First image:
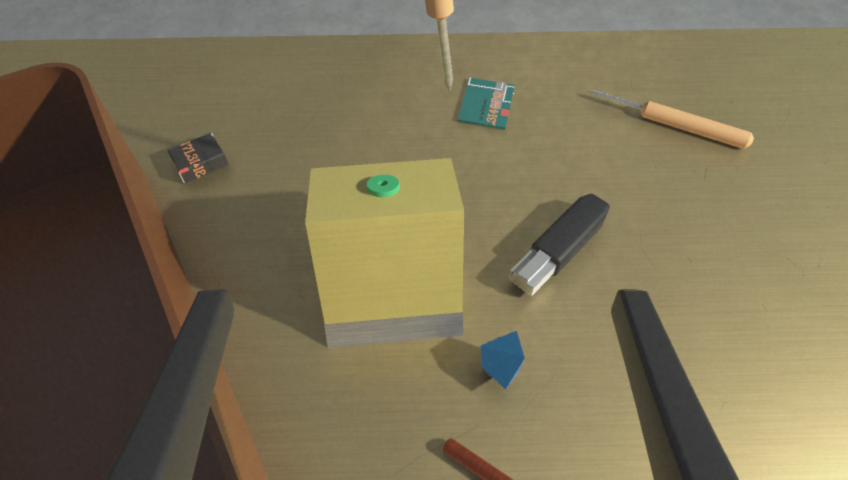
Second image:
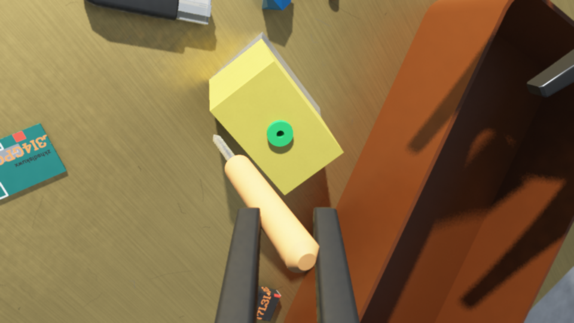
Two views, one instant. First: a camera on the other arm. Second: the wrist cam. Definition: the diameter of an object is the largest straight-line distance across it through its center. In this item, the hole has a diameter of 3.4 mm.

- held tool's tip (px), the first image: [449, 90]
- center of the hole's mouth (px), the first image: [383, 183]
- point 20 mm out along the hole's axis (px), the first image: [378, 131]
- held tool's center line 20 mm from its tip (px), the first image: [443, 38]
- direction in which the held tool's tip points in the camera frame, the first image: [0.13, 0.63, 0.76]
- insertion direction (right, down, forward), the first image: [0.03, 0.78, 0.62]
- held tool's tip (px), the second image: [214, 135]
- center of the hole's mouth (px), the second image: [280, 134]
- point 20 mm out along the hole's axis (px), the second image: [287, 153]
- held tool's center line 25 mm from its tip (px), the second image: [233, 162]
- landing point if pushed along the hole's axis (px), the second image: [213, 112]
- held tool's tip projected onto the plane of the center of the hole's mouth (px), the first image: [449, 154]

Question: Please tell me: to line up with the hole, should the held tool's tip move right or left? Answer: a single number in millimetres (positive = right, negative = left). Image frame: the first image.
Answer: -24.1

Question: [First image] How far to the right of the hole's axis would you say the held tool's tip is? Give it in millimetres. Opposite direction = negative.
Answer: 24.1

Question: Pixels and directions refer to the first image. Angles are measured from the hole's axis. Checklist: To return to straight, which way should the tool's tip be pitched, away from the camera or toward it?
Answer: The tip should be pitched 11.6° toward the camera.

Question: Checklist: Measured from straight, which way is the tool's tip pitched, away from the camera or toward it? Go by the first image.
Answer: The tip is pitched 11.6° away from the camera.

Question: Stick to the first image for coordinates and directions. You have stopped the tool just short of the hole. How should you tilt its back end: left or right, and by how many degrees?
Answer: Right, 6.4°

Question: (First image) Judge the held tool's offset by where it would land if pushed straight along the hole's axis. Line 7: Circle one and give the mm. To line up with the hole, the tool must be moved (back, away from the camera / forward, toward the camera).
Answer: Forward, toward the camera, 16.9 mm

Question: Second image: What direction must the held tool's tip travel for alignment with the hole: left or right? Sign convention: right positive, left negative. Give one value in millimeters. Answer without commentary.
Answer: 24.9

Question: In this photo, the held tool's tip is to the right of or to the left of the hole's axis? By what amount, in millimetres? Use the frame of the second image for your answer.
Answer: 24.9 mm left
